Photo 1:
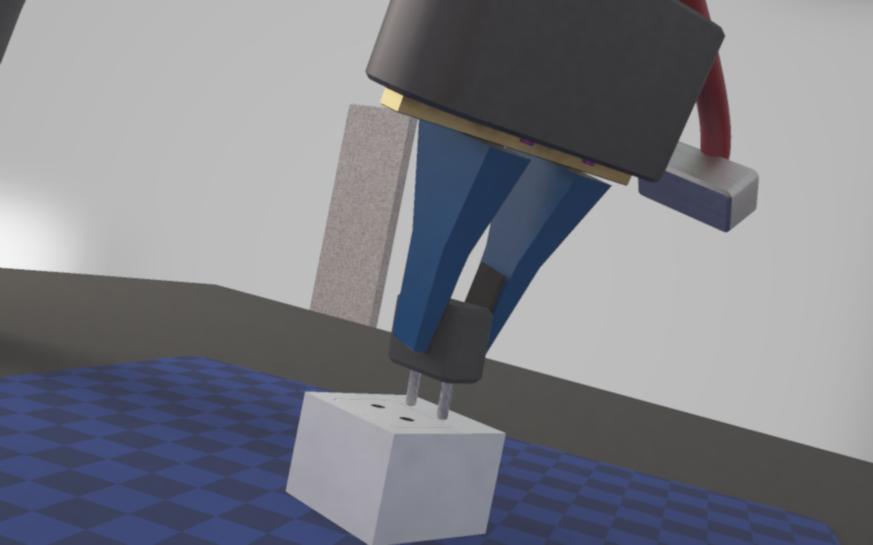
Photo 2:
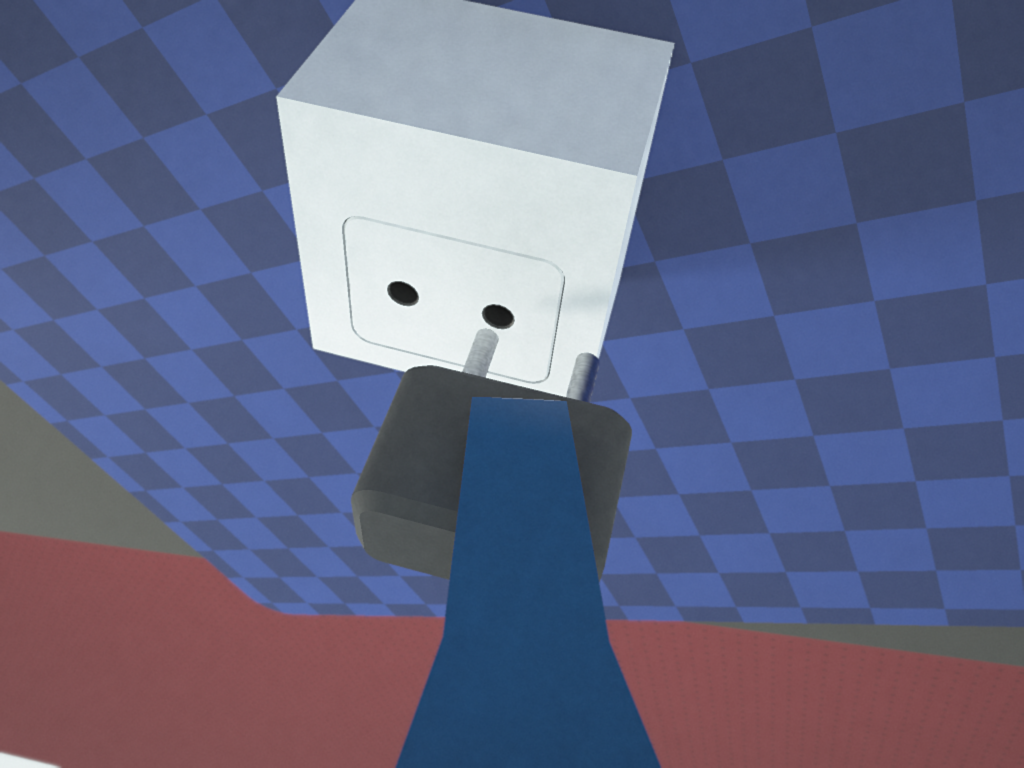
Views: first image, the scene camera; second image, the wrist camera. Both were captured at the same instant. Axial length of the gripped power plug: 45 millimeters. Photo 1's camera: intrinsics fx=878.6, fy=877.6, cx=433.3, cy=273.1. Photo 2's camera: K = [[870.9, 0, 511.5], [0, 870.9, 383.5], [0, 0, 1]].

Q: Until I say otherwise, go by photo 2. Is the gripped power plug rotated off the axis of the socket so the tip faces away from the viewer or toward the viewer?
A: toward
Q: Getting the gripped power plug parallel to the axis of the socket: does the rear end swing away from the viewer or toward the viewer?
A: toward
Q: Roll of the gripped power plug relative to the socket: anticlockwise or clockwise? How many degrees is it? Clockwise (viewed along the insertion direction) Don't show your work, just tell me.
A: 0°
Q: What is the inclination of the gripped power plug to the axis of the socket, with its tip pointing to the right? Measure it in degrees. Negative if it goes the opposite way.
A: -1
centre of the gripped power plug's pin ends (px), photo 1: (425, 411)
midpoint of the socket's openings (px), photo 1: (392, 412)
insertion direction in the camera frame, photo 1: [-0.20, 0.98, 0.04]
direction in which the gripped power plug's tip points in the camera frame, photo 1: [-0.17, 0.98, 0.08]
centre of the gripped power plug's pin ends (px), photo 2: (538, 346)
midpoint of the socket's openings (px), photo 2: (450, 305)
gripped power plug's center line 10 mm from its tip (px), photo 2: (525, 388)
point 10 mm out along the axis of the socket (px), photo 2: (434, 341)
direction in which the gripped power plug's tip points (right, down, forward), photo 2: [0.25, -0.76, 0.60]
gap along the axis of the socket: 0.6 cm
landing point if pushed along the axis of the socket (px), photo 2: (545, 325)
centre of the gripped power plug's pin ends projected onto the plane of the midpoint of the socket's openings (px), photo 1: (422, 425)
